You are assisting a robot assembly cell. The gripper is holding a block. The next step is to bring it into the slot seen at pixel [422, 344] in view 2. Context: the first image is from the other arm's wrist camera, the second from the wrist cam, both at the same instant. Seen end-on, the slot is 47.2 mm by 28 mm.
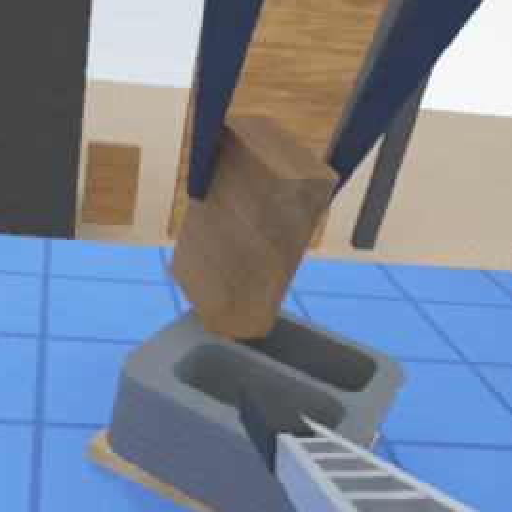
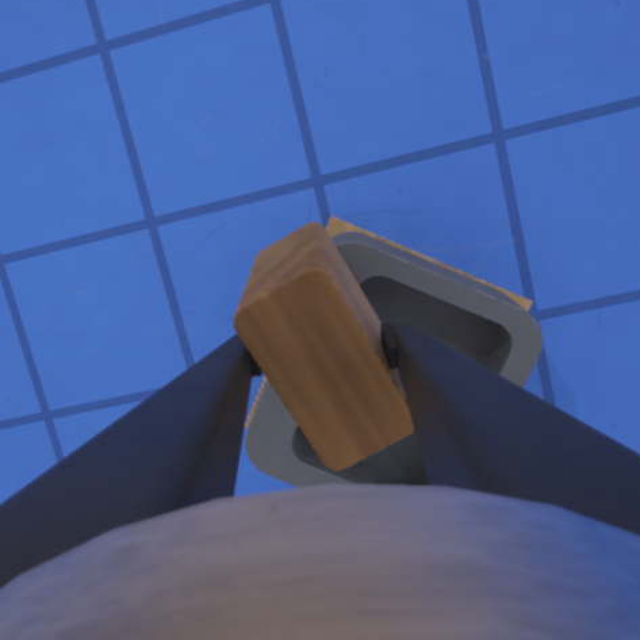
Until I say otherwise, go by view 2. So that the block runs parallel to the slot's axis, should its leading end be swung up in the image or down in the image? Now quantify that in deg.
Down, 5°
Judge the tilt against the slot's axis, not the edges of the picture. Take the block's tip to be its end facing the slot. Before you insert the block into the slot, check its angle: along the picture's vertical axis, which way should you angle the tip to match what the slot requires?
Down
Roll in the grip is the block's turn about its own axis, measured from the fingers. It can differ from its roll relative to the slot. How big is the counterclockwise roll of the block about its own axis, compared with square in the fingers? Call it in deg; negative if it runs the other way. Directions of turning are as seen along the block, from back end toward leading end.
+27
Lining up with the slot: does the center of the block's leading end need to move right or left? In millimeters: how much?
Right, 28.5 mm
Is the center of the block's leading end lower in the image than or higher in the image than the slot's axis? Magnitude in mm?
Higher, 13.4 mm
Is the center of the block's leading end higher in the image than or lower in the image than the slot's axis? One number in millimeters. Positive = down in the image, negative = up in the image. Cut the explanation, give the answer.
-13.4
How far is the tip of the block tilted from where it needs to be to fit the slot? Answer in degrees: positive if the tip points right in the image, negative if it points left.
-3°
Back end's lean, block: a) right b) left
a
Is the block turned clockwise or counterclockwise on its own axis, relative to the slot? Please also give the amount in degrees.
Clockwise, 37°
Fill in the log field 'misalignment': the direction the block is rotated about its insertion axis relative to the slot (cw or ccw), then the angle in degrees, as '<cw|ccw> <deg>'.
cw 37
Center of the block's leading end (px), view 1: (215, 300)
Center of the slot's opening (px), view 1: (299, 346)
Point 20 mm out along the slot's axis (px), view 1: (322, 290)
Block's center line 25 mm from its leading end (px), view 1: (241, 233)
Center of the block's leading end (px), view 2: (322, 299)
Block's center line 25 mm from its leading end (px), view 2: (324, 328)
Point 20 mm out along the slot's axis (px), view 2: (431, 365)
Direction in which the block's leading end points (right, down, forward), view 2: [-0.01, -0.29, 0.96]
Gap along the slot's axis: 2.1 mm
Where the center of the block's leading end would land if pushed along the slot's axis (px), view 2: (322, 297)
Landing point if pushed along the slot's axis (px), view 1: (214, 305)
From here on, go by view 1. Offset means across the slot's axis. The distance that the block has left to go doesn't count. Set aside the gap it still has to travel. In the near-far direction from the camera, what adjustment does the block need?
Move it nearer the camera.
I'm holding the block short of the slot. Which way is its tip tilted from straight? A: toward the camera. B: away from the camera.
B
